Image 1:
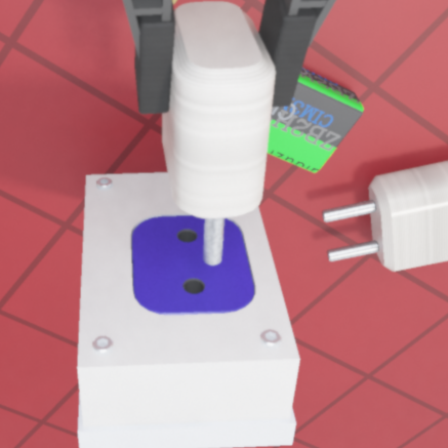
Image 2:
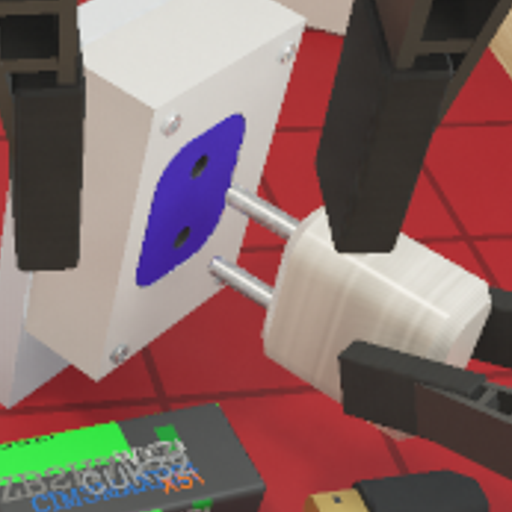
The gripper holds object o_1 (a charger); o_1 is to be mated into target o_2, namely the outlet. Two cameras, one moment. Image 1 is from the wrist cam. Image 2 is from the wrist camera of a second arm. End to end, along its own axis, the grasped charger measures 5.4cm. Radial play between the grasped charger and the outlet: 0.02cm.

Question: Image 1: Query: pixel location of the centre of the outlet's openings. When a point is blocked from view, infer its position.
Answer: (190, 259)
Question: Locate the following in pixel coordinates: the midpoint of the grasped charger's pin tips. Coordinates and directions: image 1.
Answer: (206, 233)
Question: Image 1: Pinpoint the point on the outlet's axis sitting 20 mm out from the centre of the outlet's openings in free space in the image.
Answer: (192, 198)
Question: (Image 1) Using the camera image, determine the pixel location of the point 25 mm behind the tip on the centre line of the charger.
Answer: (210, 150)
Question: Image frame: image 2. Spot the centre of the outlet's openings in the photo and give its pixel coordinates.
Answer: (190, 203)
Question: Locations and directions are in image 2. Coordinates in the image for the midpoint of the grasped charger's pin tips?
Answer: (220, 228)
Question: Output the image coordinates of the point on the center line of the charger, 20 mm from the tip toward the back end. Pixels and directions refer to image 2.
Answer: (302, 278)
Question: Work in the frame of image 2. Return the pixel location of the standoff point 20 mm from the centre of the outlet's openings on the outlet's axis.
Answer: (268, 252)
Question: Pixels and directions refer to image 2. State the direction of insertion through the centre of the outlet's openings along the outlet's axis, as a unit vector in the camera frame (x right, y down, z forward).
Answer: [-0.74, -0.54, 0.39]
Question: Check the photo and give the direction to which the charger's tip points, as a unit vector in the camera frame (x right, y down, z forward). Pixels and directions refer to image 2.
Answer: [-0.75, -0.53, 0.40]
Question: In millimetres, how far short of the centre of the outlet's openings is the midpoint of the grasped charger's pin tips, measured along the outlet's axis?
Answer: 10.1 mm
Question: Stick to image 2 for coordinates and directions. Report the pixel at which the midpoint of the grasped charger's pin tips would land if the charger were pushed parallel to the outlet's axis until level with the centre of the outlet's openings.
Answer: (181, 203)
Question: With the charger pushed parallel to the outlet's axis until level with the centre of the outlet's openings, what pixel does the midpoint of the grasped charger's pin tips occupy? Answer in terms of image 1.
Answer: (204, 263)
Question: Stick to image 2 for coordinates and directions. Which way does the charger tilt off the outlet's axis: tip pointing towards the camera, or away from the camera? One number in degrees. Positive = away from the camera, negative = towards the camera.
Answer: 1
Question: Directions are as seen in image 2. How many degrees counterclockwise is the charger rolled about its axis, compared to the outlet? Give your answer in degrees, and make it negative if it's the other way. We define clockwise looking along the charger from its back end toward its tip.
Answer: 2
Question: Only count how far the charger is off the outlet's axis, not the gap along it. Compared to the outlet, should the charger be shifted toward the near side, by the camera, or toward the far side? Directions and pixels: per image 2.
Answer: Toward the far side, 3.7 mm.
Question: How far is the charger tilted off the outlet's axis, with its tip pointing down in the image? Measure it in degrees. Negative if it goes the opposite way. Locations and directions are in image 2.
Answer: 1
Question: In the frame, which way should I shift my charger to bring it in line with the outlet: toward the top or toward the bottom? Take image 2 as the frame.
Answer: top
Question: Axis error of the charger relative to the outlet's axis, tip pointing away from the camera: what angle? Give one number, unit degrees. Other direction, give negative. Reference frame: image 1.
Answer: 1
